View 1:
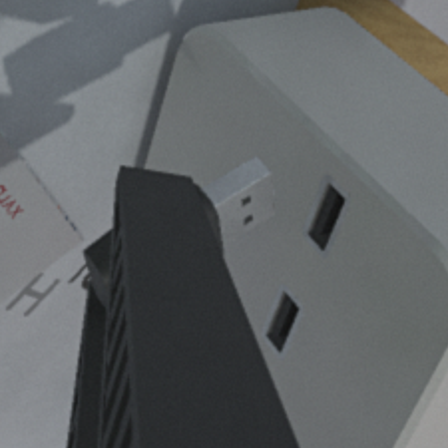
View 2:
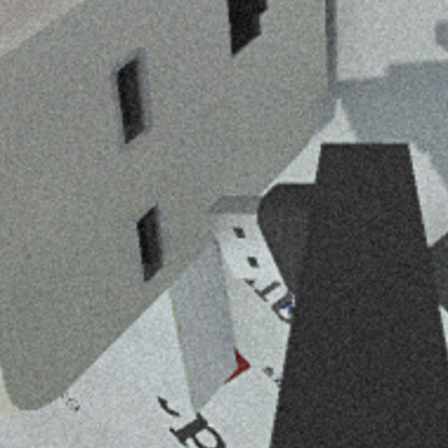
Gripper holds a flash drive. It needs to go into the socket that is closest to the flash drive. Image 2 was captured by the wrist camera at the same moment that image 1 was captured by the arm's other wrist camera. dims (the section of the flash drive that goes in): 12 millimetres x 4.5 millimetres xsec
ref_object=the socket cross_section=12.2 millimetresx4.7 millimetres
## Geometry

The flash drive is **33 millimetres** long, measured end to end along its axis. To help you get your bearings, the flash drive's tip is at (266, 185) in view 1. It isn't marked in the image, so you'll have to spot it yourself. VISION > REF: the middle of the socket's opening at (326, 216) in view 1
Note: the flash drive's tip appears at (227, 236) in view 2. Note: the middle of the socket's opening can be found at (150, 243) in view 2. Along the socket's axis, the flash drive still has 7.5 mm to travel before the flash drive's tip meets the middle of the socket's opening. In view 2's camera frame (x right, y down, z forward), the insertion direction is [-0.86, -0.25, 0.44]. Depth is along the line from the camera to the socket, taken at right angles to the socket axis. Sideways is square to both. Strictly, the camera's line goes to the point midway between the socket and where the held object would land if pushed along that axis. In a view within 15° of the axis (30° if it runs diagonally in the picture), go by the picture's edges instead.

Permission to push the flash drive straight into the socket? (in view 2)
Not yet. Tilt the flash drive's rear end 14.3° toward the bottom of the picture and 18.9° to the far side, pivoting on its leading end. Move the flash drive 5.4 mm toward the bottom of the picture and 6.8 mm to the near side. Then push it straight in.
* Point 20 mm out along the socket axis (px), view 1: (234, 244)
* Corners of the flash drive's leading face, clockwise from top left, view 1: (256, 154), (272, 171), (275, 214), (260, 197)
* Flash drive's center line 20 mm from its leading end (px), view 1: (168, 244)
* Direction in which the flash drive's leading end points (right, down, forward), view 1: [0.85, -0.44, 0.30]
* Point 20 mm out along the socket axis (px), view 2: (263, 295)
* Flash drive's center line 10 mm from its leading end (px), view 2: (277, 239)
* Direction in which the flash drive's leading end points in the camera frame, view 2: [-0.79, 0.11, 0.61]
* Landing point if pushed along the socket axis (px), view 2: (188, 219)
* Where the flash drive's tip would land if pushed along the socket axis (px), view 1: (298, 176)
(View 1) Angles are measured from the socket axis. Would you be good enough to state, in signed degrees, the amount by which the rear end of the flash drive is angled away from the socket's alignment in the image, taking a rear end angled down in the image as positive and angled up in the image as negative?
+14.4°
